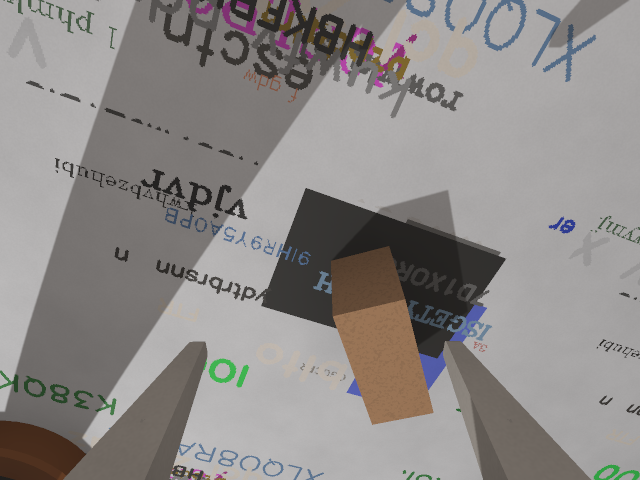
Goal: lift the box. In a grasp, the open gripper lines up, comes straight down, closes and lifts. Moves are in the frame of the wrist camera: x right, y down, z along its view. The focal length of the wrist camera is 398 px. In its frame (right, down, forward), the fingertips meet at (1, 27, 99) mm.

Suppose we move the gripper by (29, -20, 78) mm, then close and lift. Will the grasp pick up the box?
No

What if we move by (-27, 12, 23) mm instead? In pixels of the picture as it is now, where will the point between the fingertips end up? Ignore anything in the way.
(234, 366)

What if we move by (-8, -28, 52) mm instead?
(301, 235)

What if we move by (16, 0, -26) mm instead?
(411, 385)
